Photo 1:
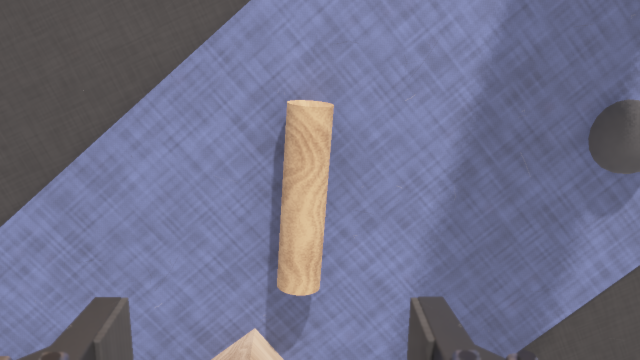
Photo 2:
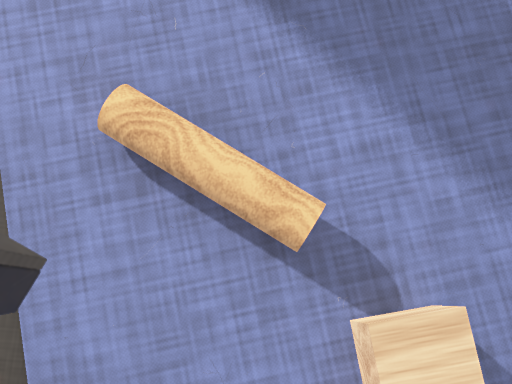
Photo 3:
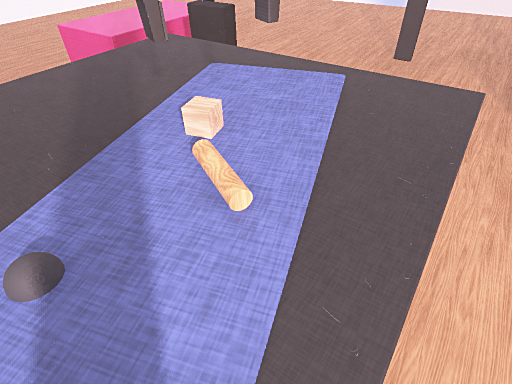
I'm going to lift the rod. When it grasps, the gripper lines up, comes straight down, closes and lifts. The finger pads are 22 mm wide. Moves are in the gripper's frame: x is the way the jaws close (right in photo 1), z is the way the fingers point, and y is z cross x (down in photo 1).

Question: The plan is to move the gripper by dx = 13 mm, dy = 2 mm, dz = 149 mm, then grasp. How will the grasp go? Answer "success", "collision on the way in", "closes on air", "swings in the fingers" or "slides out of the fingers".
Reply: success
